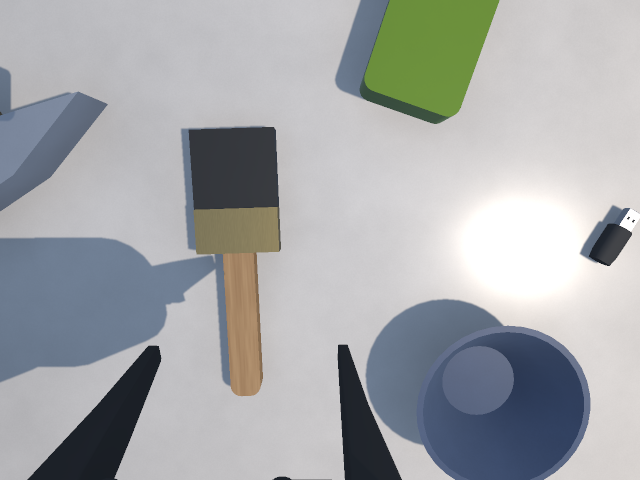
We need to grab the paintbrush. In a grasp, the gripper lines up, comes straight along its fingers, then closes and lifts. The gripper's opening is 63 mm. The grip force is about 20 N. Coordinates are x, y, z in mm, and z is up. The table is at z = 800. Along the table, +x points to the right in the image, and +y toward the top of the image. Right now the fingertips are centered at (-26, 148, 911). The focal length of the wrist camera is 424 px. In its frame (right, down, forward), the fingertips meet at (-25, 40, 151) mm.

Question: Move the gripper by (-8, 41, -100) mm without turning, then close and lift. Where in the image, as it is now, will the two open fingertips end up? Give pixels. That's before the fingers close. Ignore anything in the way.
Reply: (205, 218) and (314, 218)

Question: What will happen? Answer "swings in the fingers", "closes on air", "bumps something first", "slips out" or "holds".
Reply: bumps something first

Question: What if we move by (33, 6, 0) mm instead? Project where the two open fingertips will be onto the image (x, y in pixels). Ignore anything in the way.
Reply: (254, 334) and (431, 333)
